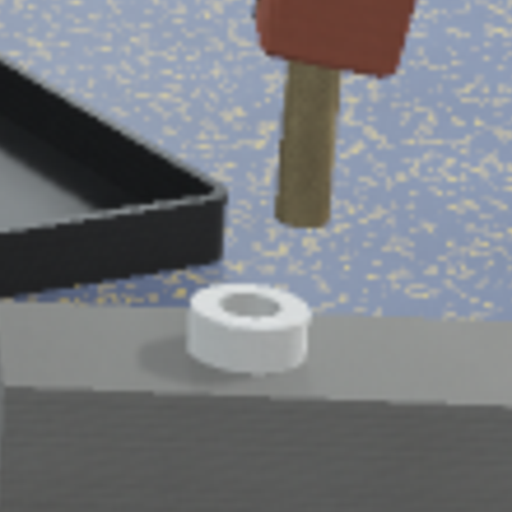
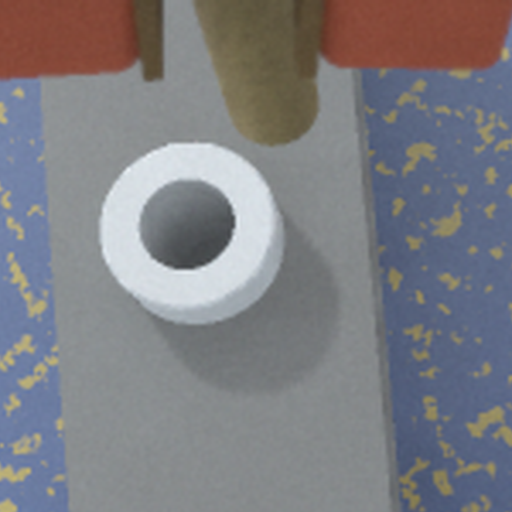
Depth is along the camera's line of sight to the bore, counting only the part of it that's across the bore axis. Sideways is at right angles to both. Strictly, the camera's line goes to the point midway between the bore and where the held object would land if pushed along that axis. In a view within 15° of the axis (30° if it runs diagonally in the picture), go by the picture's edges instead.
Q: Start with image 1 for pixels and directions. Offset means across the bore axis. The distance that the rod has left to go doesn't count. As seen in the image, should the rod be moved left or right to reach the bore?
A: Left
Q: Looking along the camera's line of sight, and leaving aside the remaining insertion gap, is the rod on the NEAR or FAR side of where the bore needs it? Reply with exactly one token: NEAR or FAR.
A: NEAR
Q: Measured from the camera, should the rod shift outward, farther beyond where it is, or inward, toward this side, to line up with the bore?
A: Outward
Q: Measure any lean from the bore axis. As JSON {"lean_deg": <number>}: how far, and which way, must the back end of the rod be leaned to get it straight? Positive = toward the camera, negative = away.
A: {"lean_deg": -3}
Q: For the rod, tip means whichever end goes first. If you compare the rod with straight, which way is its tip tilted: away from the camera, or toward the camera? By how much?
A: Away from the camera, 3 degrees
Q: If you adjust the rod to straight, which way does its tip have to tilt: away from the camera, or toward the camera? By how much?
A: Toward the camera, 3 degrees
